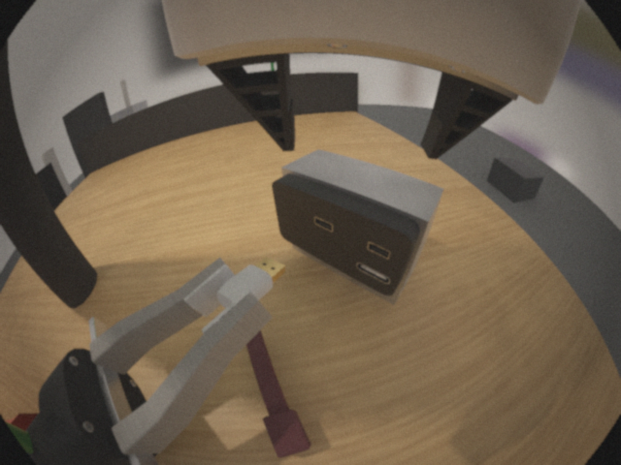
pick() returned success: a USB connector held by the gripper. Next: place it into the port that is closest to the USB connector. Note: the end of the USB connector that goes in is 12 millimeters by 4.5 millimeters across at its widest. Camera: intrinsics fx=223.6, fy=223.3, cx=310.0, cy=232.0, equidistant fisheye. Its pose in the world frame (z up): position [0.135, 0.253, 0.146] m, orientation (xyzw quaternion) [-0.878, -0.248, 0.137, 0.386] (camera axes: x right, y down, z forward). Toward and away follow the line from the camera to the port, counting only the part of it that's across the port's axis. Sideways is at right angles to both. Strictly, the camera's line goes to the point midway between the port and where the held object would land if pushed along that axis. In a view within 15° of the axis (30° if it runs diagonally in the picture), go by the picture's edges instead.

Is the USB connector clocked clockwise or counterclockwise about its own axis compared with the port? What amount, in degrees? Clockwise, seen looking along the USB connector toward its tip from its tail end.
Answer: 0°
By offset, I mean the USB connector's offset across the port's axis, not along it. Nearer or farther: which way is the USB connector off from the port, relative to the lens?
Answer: Nearer
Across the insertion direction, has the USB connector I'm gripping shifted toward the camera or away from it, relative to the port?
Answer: It has shifted toward the camera.
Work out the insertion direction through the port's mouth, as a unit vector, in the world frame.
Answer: [0.11, 0.99, 0.00]
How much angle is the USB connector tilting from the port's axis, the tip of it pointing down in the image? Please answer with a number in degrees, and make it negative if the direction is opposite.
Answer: +1
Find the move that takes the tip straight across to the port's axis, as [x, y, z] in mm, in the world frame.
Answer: [-0.7, 0.1, -1.4]
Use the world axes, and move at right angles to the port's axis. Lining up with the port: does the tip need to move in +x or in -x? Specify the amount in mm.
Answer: 1 mm -x
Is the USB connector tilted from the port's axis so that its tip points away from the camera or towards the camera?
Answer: Away
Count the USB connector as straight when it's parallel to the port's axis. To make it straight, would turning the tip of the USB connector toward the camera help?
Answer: Yes
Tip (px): (275, 264)
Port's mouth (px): (323, 224)
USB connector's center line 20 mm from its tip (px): (249, 285)
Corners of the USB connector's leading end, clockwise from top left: (266, 256), (285, 265), (285, 272), (266, 263)
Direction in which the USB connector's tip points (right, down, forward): [0.49, -0.38, 0.78]
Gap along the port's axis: 41 mm
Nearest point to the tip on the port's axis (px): (275, 265)
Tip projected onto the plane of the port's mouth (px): (324, 222)
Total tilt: 18°
